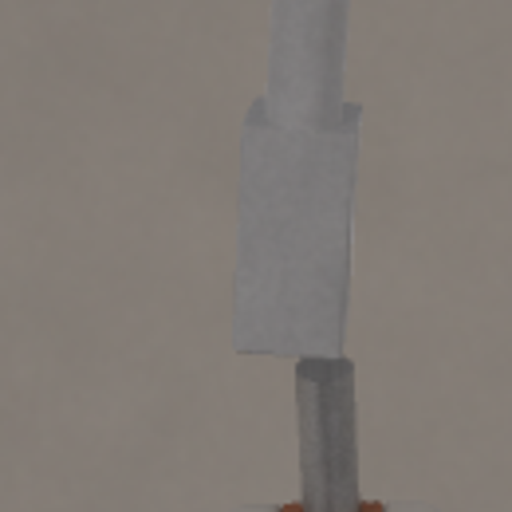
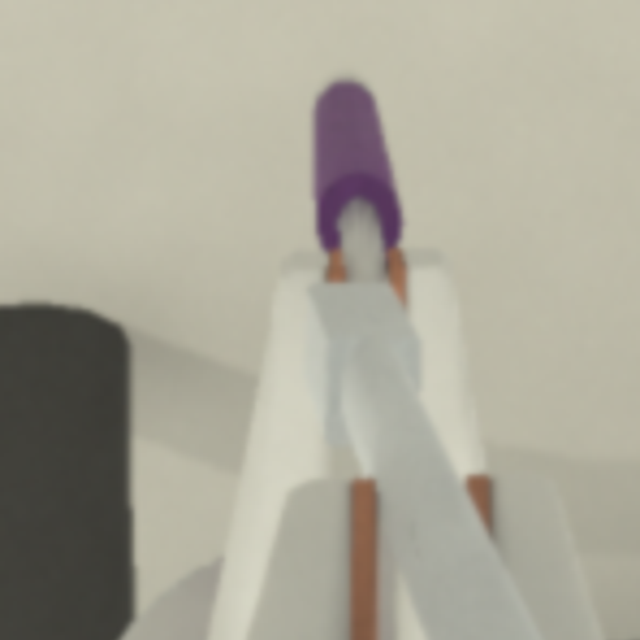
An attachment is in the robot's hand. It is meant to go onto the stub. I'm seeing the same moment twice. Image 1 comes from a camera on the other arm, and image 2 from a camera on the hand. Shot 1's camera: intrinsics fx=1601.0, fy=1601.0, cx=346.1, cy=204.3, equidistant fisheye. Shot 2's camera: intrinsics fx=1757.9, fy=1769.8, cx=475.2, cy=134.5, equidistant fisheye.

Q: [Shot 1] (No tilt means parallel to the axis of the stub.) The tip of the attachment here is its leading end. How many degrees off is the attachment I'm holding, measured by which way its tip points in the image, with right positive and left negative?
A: -5.9°
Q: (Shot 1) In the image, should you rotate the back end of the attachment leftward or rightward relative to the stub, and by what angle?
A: Leftward, 5.9°
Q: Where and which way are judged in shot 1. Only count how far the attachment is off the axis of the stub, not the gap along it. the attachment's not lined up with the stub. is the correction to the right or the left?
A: to the right
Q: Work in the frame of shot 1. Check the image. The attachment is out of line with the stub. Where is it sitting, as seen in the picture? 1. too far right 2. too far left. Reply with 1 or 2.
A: 2
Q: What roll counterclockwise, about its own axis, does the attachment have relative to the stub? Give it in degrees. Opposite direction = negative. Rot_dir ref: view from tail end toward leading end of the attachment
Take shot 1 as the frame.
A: -4.5
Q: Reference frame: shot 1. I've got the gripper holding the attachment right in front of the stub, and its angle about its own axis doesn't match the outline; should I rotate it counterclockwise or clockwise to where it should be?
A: Rotate it 4.5° counterclockwise.
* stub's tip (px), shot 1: (324, 367)
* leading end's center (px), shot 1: (292, 334)
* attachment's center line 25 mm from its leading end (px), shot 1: (307, 51)
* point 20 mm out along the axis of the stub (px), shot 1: (313, 145)
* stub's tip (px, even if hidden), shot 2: (371, 317)
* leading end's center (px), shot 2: (348, 332)
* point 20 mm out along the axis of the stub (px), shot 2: (378, 372)
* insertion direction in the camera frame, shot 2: [-0.09, -0.17, 0.98]
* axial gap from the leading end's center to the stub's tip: 3.4 mm
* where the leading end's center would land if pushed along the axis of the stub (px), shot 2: (347, 323)
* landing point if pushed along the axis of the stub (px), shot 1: (294, 371)
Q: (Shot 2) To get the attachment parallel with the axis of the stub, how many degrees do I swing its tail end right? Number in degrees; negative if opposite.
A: -5.8
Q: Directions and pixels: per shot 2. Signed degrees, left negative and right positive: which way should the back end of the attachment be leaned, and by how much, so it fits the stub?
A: -5.8°
